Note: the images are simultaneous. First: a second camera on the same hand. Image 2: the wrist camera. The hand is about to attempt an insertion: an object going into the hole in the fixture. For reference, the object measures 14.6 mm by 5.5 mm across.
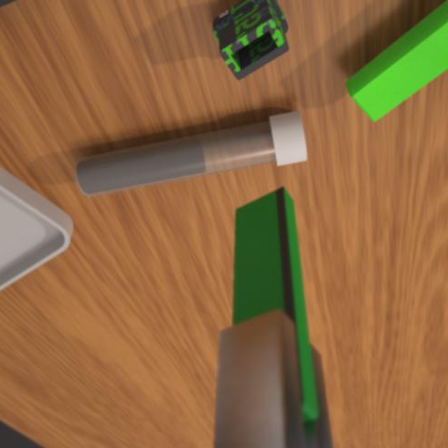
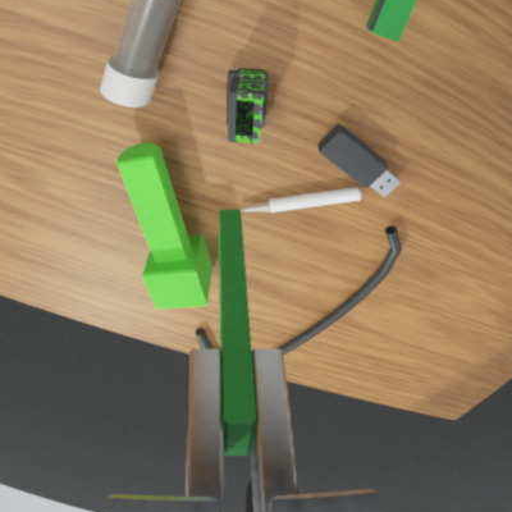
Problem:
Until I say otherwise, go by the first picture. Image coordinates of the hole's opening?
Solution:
(254, 51)
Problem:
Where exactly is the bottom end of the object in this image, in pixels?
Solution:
(264, 203)
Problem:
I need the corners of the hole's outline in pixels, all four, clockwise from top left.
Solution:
(230, 54), (268, 30), (278, 47), (240, 70)
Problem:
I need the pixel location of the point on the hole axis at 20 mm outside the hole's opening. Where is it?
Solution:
(259, 78)
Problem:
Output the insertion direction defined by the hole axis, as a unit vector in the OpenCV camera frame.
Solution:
[-0.07, -0.74, 0.67]
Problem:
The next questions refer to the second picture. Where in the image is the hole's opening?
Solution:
(244, 118)
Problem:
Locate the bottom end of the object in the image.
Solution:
(229, 229)
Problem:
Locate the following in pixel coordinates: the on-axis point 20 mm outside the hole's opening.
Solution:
(242, 141)
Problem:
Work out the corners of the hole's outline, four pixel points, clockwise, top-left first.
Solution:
(236, 99), (254, 100), (252, 136), (235, 135)
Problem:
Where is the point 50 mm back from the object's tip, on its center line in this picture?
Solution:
(236, 390)
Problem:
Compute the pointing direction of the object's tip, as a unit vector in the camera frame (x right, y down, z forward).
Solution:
[0.00, -0.69, 0.73]
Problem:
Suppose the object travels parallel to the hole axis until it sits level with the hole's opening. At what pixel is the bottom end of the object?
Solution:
(244, 107)
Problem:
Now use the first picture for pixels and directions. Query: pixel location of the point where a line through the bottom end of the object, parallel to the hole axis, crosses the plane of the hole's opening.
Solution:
(243, 59)
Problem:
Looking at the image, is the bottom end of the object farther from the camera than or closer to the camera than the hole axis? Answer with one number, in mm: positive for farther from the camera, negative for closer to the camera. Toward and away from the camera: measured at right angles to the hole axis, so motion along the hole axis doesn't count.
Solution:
2.3
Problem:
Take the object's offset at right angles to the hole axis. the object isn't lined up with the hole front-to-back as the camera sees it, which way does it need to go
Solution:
forward, toward the camera
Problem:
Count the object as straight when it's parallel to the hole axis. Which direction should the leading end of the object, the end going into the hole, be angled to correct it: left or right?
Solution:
left
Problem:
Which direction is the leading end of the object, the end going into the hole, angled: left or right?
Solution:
right
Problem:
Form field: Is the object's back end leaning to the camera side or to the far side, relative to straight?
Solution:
The back end leans 5° to the camera side.
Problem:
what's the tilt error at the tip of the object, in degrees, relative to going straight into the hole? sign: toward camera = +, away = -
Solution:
-5°
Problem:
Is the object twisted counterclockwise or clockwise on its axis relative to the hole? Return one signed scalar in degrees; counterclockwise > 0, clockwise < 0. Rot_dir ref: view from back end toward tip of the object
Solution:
0
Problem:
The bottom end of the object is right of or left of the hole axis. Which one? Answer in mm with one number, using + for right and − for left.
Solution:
-4.4
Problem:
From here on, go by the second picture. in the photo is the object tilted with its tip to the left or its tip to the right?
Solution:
left
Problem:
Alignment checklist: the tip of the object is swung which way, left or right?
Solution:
left
